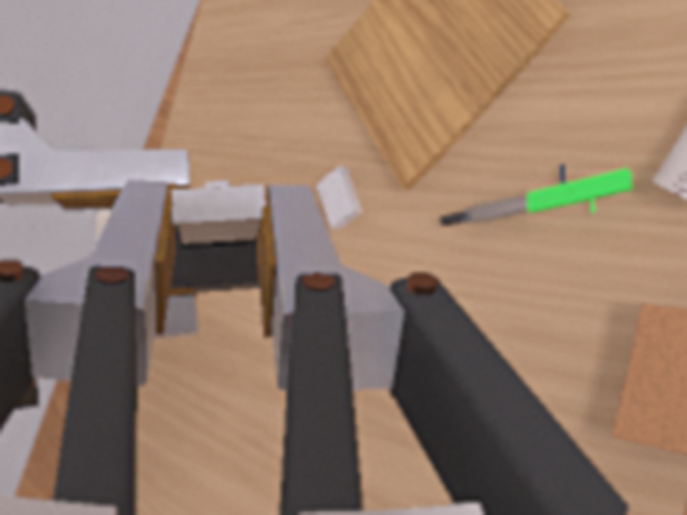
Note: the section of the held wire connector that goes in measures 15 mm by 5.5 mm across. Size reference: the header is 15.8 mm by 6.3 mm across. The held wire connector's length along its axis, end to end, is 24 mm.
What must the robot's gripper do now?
It's lined up and straight, so push it straight in.

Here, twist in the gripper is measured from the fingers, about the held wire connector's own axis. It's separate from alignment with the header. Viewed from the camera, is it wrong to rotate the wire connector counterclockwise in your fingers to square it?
Yes

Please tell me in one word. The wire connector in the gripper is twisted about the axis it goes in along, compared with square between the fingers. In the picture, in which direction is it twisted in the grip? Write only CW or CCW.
CCW

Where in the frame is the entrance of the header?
[218, 231]

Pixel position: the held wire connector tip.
[218, 228]

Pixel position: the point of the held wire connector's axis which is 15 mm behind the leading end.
[218, 213]

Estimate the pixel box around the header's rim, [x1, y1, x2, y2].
[179, 214, 256, 248]

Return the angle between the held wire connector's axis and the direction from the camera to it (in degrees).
10

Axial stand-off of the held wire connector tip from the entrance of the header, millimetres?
Hard to tell when looking along the axis: probably 0 to 7 mm. A side view would settle it.

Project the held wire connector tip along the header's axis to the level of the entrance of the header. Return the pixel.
[218, 230]
